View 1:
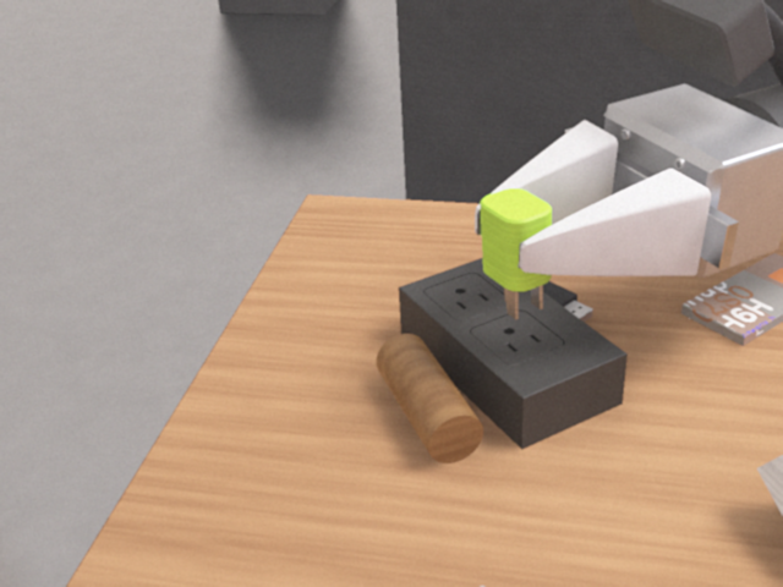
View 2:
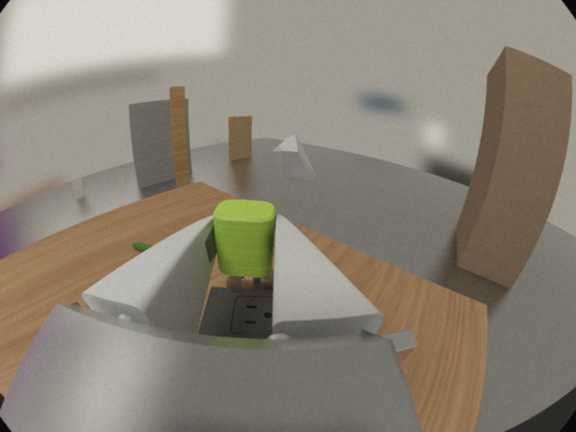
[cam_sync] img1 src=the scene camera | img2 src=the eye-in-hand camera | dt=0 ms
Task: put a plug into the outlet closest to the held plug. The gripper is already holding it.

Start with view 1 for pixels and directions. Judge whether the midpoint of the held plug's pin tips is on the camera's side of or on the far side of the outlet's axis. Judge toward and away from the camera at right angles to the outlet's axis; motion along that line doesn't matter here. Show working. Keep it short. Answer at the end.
View 1: tip at [517, 306], outlet at [516, 336]
View 2: tip at [246, 285], outlet at [259, 314]
Let g be the gap along the axis, d the offset away from view 1's camera, and s the offset to the right in view 1
s ≈ 0.2 mm
In view 1 it looks 13.1 mm out along the axis: 0.81 g + 0.58 d = 13.1
In view 2 it looks 17.6 mm out along the axis: 0.6 g - 0.54 d - 0.59 s = 17.6
Solving: g = 22.1 mm, d = -8.3 mm
Final answer: camera's side
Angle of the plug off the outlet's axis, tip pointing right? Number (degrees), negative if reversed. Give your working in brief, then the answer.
Tip at [517, 306]
30 mm back along its center line: [516, 245]
If it were straight, that would be at [519, 246]
The difference has a component of 2.8 px left
At about 2.42 px/mm, that's 2.8 / 2.42 = 1.2 mm
Its tail end leans asin(1.2 / 30) = 2° that way, so its tip points right
Final answer: 2
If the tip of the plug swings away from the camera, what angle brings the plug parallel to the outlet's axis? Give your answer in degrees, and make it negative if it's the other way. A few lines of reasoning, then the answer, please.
If it were straight, the plug would be seen about 56° from end-on
It's seen about 57° from end-on
Its tail end leans 57 - 56 = 1° away from the camera, so its tip points towards the camera
Final answer: 1
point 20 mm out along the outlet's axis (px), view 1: [517, 299]
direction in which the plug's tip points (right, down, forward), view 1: [0.09, 0.85, 0.53]
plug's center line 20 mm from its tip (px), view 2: [245, 259]
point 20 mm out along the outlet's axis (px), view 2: [257, 294]
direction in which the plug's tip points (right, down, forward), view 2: [-0.08, 0.90, 0.43]
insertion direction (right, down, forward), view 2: [-0.04, 0.89, 0.45]
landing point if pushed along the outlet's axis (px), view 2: [249, 308]
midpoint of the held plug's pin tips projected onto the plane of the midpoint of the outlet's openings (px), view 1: [516, 347]
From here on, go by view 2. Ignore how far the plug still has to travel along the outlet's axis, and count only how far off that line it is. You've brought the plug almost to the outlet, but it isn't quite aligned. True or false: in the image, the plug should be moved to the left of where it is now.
False
